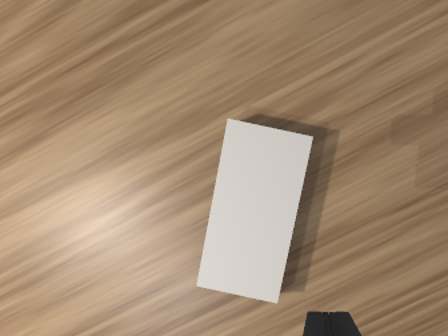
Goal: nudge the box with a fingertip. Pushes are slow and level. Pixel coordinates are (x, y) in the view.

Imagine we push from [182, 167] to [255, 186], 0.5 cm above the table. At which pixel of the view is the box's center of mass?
[255, 211]

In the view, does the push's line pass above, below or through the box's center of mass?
Above it

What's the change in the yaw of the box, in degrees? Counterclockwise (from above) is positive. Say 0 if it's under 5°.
-25
